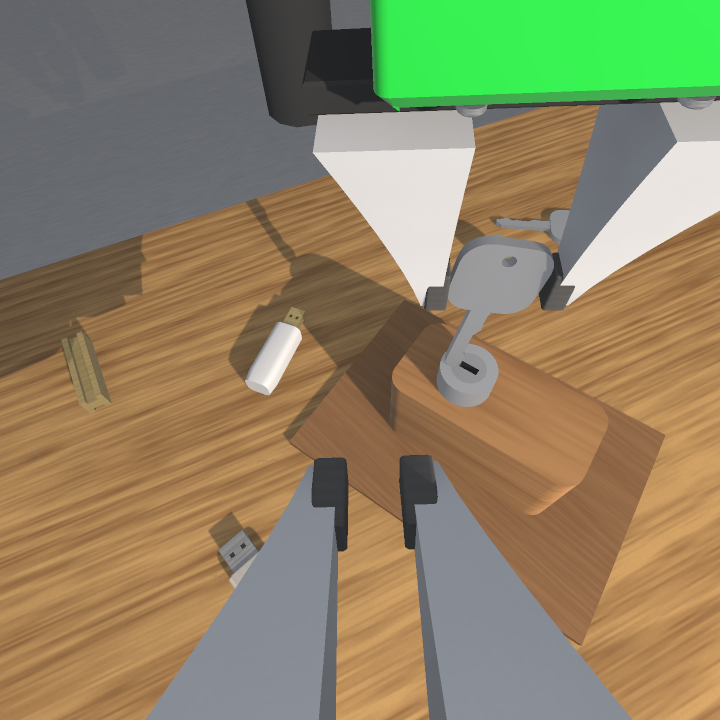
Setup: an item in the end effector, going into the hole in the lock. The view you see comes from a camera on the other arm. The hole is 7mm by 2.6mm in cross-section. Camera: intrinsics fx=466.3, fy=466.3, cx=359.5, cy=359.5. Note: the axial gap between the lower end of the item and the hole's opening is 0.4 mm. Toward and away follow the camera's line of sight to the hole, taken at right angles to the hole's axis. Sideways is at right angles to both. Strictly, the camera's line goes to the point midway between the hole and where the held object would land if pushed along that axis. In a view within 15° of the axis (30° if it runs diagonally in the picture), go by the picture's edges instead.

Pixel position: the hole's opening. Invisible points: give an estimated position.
(469, 368)

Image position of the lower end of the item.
(451, 363)

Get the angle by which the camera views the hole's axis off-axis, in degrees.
32°

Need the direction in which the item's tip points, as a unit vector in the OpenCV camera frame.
[-0.13, 0.56, 0.82]

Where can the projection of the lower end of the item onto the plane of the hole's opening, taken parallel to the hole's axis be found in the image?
(451, 364)

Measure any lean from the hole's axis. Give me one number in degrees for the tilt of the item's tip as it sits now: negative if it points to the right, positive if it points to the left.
+8°

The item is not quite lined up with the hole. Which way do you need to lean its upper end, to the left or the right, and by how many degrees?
To the left, 8°

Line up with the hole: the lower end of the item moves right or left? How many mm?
right, 6.4 mm

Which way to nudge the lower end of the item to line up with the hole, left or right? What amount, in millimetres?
right, 6.4 mm

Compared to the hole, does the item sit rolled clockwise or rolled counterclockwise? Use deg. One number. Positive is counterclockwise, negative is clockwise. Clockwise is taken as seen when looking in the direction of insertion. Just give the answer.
32

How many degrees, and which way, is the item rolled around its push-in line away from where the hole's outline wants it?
32° counterclockwise.

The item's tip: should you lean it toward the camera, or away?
away

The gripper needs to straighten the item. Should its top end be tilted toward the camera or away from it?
toward

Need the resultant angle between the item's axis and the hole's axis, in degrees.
10°
